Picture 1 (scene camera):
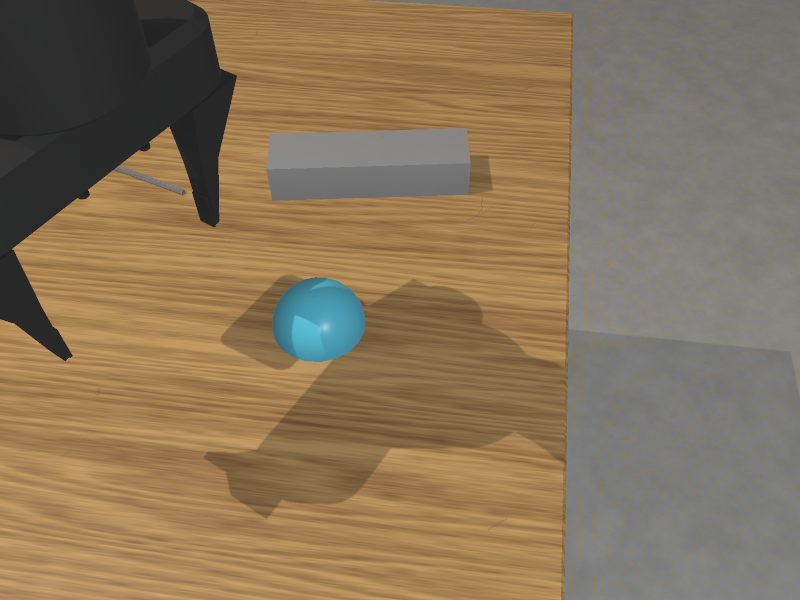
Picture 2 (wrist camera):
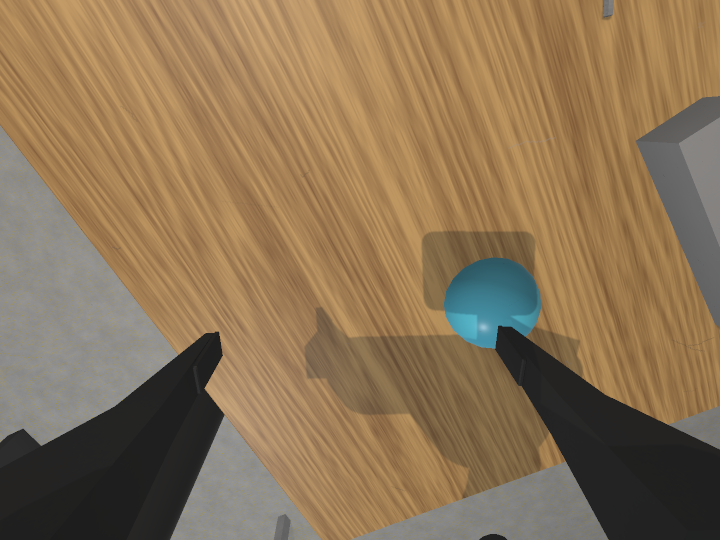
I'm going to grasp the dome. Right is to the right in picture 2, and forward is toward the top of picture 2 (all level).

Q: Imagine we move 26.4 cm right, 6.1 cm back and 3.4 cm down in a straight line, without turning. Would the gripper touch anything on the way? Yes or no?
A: No
